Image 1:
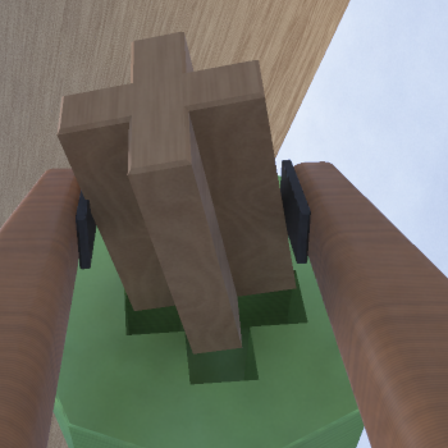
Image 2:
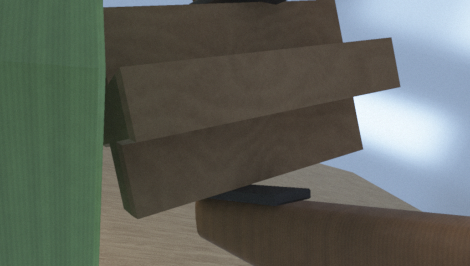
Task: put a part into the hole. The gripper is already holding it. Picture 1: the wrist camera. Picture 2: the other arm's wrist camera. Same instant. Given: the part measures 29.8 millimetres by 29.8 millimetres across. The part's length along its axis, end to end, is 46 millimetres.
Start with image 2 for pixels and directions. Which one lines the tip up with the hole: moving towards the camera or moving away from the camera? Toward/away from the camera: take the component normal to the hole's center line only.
Towards
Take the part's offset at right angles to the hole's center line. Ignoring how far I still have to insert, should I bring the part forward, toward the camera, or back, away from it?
I should bring it forward.
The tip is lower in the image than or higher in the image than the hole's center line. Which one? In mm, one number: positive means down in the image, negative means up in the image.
0.1
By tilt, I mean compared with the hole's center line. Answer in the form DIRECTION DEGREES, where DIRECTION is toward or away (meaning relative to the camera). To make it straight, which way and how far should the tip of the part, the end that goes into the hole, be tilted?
away 2
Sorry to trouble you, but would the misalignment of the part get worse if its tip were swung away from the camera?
No
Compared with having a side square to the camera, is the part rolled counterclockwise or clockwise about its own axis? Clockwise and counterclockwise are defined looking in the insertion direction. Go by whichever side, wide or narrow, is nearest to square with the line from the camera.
Clockwise
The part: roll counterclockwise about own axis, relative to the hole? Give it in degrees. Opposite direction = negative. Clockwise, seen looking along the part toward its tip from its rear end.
-3
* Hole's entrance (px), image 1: [213, 301]
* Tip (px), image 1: [213, 282]
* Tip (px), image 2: [107, 118]
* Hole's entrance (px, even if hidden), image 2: [84, 116]
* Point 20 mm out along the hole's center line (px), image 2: [217, 119]
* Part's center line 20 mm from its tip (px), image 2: [226, 97]
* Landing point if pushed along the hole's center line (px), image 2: [84, 118]
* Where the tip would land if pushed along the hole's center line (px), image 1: [212, 292]
